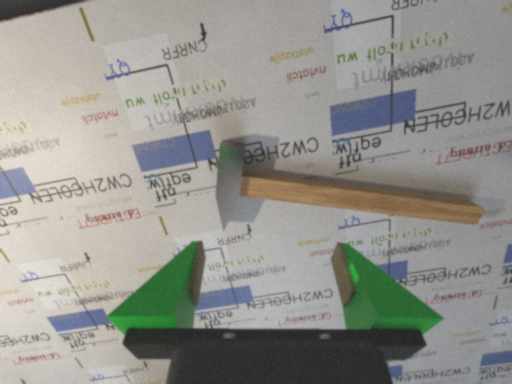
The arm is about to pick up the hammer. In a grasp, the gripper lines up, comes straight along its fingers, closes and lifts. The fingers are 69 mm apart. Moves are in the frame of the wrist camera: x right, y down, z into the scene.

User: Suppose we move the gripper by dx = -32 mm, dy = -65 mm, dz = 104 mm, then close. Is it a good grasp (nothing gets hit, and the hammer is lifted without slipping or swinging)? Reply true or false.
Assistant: true

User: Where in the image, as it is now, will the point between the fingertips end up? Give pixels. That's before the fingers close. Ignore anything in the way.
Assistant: (230, 156)

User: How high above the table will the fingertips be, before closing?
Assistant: 11 mm

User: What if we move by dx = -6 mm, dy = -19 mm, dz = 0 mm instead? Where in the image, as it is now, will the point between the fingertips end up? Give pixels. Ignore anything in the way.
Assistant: (258, 213)

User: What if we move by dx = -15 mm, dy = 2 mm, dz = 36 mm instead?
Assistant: (244, 239)

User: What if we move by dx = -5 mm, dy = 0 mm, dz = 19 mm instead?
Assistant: (259, 242)

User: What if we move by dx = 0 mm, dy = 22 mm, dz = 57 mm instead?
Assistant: (265, 261)

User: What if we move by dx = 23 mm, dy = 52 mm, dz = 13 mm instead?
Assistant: (306, 333)

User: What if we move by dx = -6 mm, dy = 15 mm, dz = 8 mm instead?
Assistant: (257, 273)

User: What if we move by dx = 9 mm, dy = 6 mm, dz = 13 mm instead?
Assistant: (283, 255)

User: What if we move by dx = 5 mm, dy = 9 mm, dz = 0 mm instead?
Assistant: (277, 267)
